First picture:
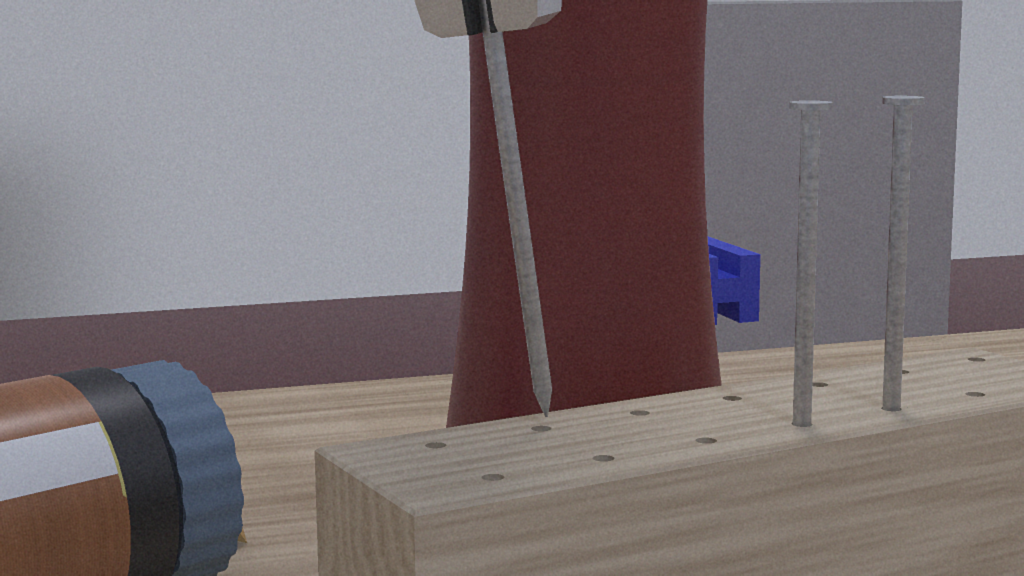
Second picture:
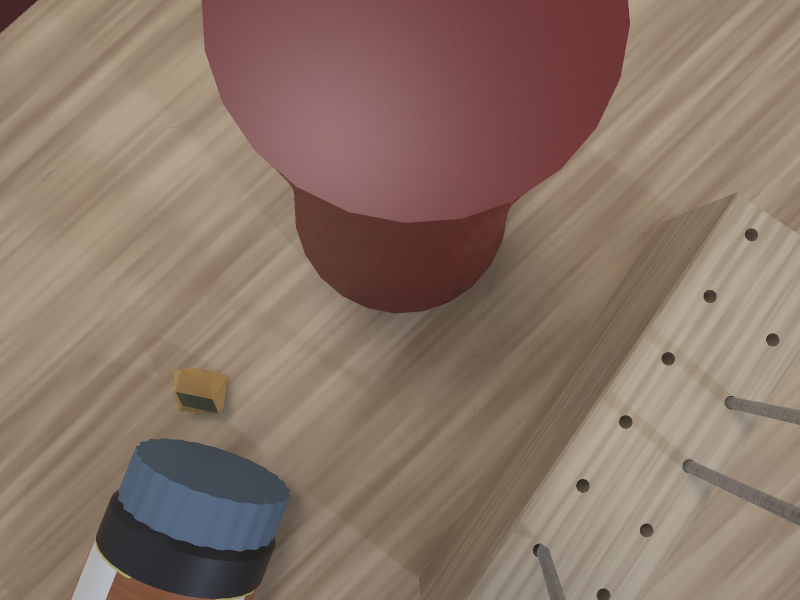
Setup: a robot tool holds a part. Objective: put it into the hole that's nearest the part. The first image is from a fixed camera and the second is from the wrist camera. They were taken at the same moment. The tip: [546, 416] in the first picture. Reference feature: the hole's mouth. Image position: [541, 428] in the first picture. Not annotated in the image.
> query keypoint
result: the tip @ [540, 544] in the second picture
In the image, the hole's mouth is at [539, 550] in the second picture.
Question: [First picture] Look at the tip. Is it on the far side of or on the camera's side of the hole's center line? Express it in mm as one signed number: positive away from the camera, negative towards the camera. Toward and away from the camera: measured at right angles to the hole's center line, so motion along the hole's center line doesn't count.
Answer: 2
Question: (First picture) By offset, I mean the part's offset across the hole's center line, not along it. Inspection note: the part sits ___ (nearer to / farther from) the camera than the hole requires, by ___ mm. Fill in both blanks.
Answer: Farther from, 2 mm
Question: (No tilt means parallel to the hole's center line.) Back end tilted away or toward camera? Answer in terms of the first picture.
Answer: toward
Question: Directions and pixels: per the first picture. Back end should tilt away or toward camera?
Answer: away
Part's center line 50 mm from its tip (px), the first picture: [501, 99]
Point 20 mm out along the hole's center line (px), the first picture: [540, 302]
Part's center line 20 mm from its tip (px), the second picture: [553, 586]
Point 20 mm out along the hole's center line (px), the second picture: [562, 584]
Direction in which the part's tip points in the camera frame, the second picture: [0.08, -0.04, 1.00]
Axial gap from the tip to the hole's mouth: 1 mm
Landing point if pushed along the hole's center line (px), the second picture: [539, 542]
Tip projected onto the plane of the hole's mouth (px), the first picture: [546, 425]
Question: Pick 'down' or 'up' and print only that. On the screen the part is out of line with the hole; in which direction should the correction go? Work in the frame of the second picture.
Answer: down
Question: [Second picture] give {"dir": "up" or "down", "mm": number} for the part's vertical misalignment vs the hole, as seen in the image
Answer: {"dir": "up", "mm": 2}
